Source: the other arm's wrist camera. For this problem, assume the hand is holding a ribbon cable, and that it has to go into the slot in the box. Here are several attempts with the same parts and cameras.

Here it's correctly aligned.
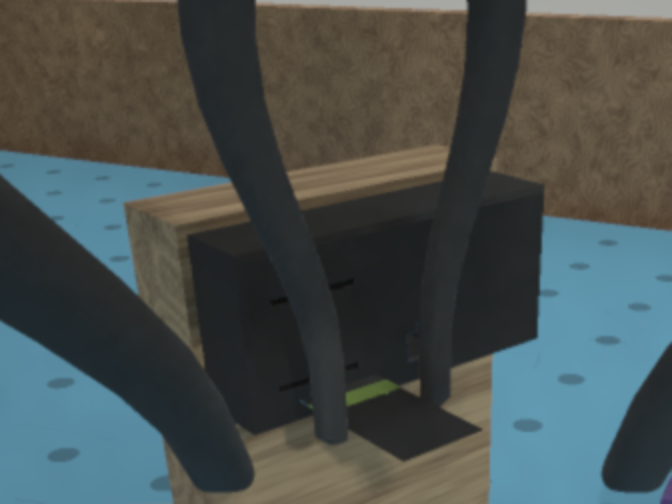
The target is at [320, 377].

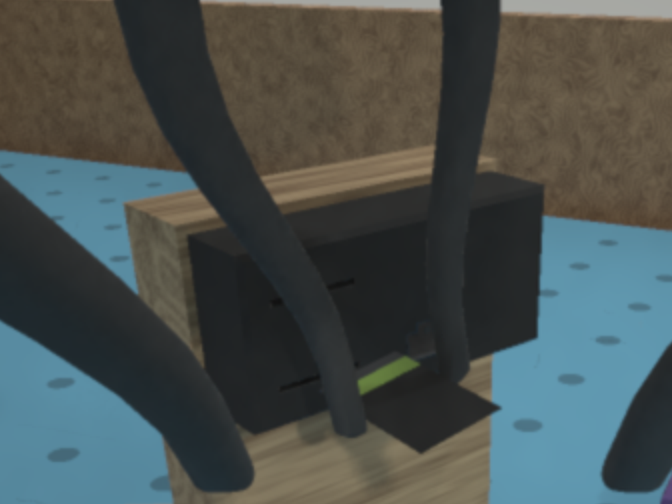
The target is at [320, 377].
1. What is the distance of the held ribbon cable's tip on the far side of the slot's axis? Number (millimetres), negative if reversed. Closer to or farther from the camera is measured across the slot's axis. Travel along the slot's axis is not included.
0.1
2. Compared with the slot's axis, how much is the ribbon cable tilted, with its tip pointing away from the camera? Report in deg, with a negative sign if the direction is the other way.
1
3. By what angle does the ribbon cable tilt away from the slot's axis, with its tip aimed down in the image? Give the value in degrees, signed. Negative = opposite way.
-2
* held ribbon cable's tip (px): [358, 370]
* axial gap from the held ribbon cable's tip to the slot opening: 11.5 mm

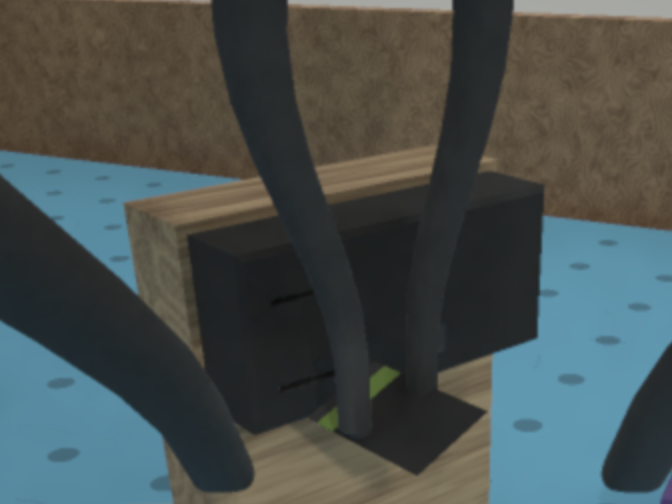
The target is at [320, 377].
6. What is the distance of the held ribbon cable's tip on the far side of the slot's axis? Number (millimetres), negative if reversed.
0.3
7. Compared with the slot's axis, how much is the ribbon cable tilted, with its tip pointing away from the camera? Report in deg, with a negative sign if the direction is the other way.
-2
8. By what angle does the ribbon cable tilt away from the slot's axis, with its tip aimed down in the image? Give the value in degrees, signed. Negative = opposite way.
2
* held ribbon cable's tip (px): [341, 389]
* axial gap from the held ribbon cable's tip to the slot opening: 8.9 mm

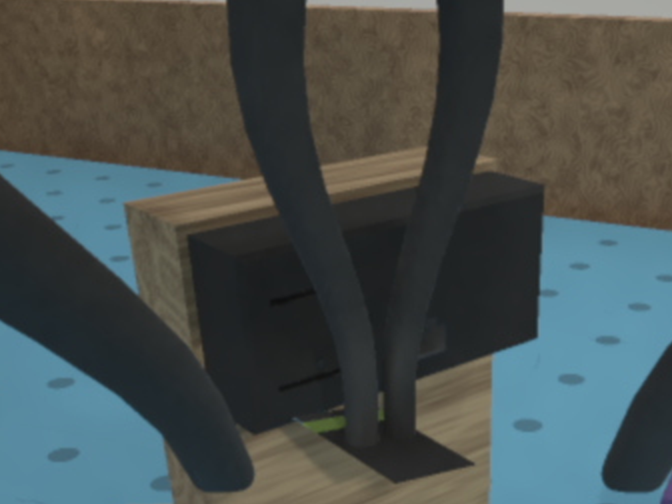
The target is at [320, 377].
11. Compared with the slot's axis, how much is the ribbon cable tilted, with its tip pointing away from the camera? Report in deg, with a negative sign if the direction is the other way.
0
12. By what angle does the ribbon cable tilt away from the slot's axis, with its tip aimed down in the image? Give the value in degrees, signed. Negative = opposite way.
-1
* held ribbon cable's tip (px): [333, 410]
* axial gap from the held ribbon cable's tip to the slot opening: 10.4 mm

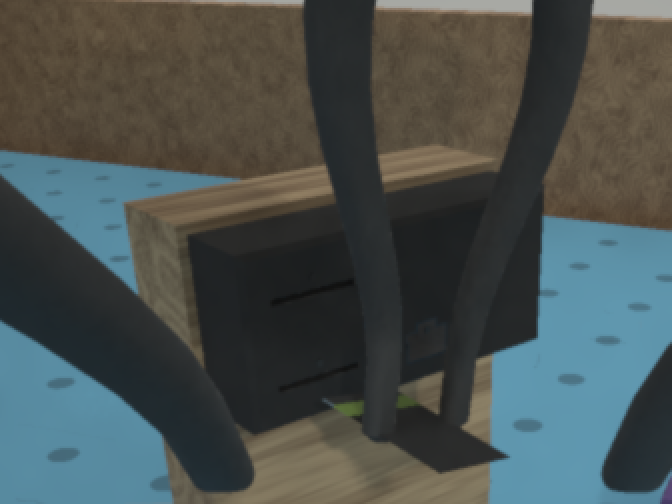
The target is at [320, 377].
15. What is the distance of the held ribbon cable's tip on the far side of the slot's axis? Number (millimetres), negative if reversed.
1.6
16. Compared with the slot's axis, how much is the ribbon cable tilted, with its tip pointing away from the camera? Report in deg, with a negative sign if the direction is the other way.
-6
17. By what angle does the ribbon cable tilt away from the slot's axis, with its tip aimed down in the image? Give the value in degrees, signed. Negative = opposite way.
-2
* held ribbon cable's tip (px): [359, 394]
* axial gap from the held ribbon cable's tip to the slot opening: 13.9 mm

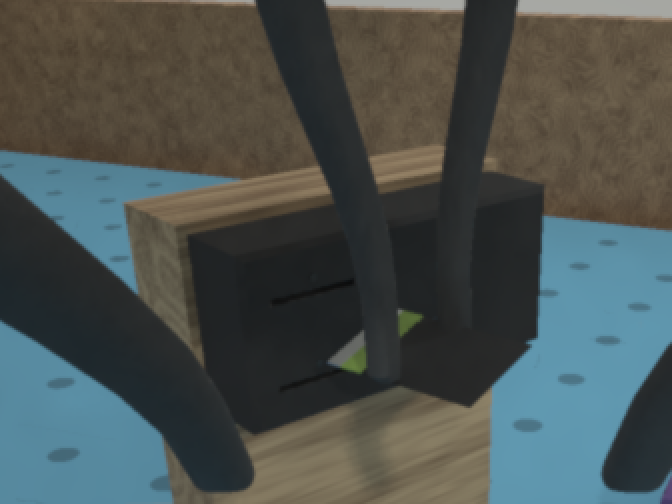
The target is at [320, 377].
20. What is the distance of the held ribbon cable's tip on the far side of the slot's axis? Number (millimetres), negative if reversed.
-10.0
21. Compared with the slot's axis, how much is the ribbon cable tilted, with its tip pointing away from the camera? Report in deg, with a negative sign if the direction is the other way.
-9
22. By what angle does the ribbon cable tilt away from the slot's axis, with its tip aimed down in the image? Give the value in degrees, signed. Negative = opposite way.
7
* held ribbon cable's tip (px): [359, 334]
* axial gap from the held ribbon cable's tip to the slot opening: 18.1 mm

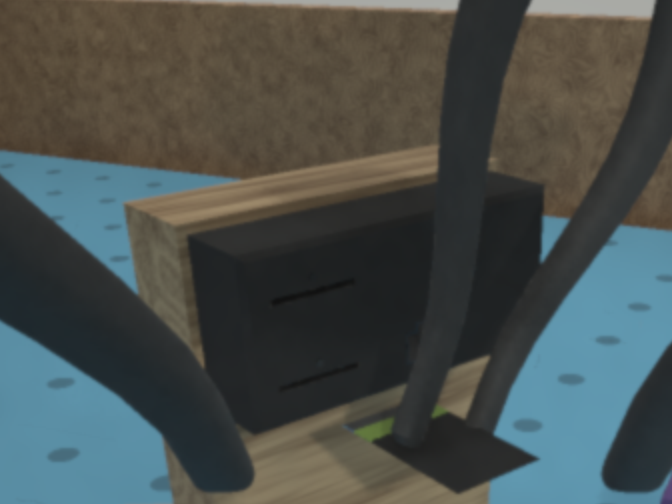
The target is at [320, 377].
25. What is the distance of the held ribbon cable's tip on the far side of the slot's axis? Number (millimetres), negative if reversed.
-0.3
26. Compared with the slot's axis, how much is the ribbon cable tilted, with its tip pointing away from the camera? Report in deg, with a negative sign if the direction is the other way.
0
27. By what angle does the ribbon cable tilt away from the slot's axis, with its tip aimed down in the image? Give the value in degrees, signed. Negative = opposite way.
0
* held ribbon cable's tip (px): [383, 411]
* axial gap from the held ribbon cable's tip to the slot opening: 26.2 mm
